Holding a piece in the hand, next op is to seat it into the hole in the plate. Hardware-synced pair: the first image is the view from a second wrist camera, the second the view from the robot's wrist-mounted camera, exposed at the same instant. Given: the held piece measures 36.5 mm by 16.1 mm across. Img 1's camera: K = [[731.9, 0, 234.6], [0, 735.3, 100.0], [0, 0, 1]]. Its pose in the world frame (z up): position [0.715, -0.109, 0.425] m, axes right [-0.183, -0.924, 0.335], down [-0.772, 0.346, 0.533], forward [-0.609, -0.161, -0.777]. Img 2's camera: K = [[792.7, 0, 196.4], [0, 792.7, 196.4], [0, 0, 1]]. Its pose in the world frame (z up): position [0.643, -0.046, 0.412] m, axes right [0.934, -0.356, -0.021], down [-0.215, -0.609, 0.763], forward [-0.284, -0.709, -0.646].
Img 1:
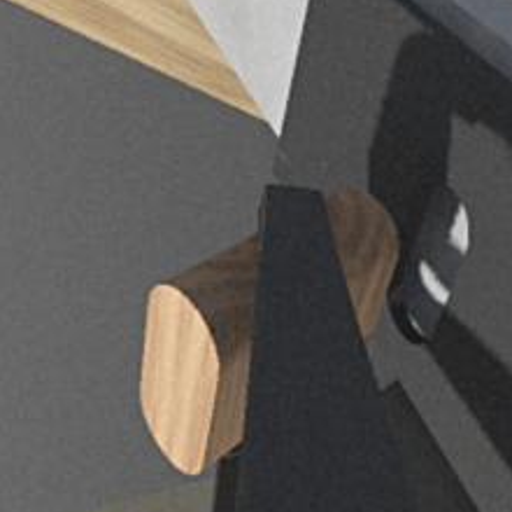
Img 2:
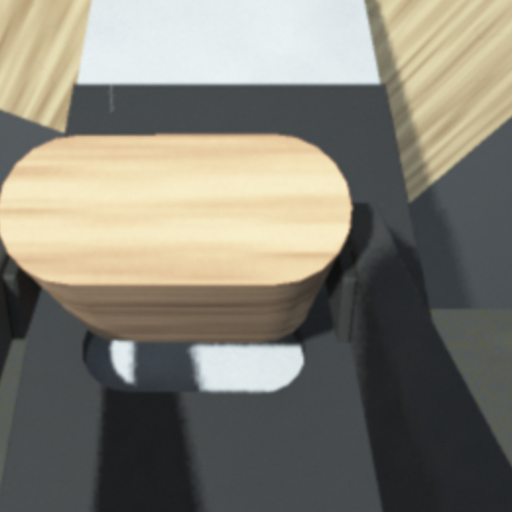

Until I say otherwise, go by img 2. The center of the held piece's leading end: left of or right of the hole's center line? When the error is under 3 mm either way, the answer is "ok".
ok

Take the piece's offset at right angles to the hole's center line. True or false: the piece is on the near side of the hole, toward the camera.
False

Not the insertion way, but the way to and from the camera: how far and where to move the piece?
1.0 mm closer to the camera

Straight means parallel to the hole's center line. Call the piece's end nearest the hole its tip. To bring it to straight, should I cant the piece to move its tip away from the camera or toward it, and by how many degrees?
Tip toward the camera, 22°

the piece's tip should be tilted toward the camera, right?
yes

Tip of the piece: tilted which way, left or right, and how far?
2° to the right

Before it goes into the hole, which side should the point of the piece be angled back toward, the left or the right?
It should be angled back toward the left.
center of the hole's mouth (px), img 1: x=423, y=264
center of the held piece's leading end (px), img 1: x=349, y=272
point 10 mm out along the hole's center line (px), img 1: x=377, y=272
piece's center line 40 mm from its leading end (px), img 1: x=176, y=383
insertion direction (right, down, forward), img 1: [0.93, -0.06, 0.36]
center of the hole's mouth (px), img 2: x=193, y=346
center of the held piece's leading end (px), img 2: x=191, y=288
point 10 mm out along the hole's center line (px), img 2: x=192, y=313
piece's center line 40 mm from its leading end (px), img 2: x=172, y=207
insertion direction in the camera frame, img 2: [0.02, 0.65, 0.76]
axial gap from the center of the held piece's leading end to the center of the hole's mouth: 15.5 mm
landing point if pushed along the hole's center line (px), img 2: x=193, y=340
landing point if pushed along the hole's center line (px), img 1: x=420, y=260

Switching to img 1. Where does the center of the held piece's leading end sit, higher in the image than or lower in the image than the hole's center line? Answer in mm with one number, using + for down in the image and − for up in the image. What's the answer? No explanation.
-0.8

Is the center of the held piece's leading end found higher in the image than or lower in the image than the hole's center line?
higher
